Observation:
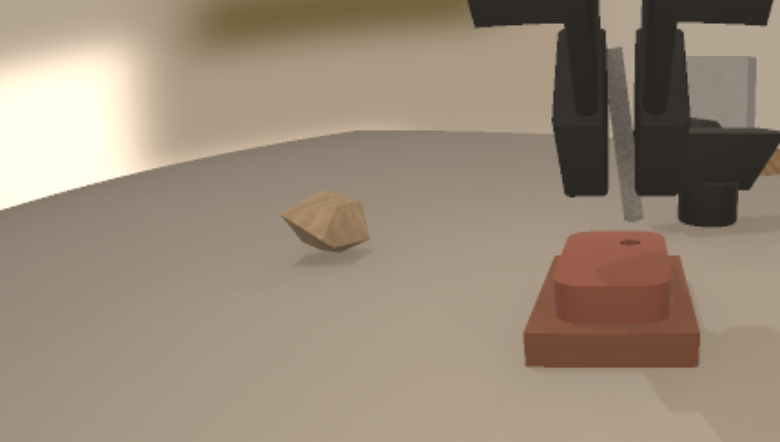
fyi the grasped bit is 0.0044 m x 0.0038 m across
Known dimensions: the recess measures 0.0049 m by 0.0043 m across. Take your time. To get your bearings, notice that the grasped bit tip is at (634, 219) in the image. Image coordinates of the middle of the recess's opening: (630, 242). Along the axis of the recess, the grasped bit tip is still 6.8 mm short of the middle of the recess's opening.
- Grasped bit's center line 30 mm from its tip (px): (614, 69)
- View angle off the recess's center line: 75°
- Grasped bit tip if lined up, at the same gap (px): (629, 211)
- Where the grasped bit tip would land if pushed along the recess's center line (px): (634, 251)
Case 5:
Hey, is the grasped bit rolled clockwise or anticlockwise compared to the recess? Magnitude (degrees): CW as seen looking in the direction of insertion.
Unclear from this view: probably between 32° clockwise and 6° anticlockwise. I'd look again from closer, or from another side.
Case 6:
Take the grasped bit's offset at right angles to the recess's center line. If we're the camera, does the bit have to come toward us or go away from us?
away from us
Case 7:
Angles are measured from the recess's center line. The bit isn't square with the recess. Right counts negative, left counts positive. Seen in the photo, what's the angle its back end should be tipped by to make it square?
-7°
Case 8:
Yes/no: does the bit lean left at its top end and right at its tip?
yes
